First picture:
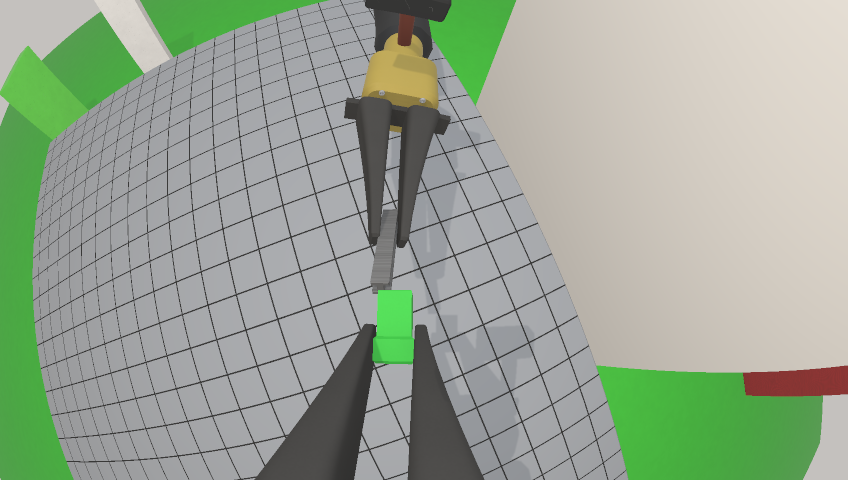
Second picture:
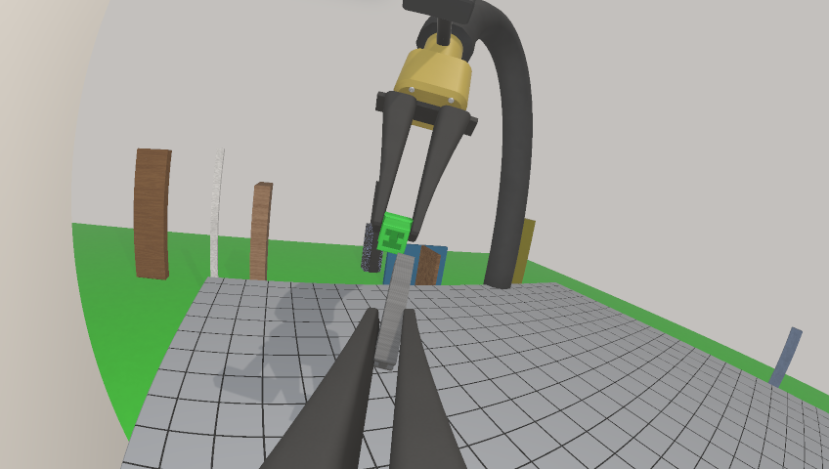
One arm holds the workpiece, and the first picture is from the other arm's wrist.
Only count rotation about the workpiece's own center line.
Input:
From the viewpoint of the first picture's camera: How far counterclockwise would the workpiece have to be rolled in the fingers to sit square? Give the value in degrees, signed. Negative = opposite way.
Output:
-15.1

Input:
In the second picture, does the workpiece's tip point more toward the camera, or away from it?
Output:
away

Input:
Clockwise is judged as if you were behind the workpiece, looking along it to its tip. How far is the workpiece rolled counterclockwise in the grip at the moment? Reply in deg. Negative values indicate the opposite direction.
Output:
-15.1
